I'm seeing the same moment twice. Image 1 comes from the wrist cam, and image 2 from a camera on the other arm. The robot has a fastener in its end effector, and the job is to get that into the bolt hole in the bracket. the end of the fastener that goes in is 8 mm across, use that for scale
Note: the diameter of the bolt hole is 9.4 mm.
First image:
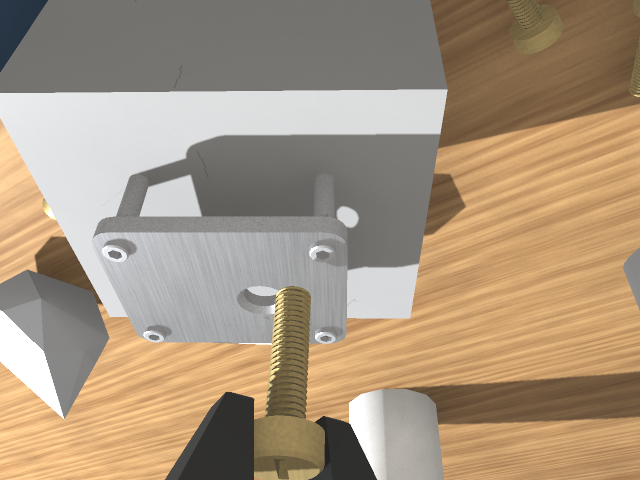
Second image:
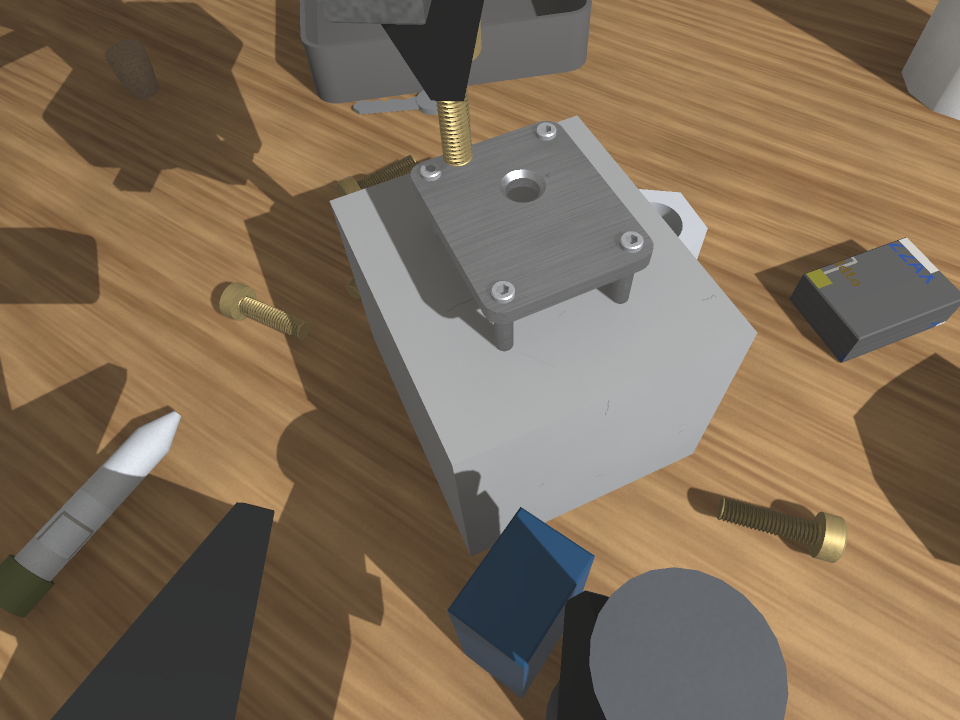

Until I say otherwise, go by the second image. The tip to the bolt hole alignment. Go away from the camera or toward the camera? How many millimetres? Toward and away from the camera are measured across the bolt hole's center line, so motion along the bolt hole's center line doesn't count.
toward, 2.9 mm
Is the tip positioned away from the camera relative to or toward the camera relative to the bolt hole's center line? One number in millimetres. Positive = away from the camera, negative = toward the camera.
2.9
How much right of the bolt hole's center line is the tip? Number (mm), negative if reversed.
-16.9
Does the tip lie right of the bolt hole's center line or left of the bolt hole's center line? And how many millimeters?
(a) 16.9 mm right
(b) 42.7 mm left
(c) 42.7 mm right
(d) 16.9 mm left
d
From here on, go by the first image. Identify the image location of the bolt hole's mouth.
(262, 300)
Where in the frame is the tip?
(293, 295)
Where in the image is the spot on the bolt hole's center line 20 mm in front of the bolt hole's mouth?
(254, 373)
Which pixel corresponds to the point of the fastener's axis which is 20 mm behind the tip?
(288, 378)
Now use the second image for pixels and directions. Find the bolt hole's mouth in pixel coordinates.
(522, 185)
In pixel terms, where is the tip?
(457, 157)
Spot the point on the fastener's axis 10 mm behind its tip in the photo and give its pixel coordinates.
(454, 125)
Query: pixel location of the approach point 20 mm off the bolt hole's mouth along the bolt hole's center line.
(523, 124)
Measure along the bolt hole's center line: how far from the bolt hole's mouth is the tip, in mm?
8.5 mm
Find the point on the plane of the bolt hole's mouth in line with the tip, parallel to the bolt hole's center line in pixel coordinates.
(460, 181)
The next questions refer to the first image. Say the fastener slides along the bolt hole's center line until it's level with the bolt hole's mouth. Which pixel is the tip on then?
(295, 265)
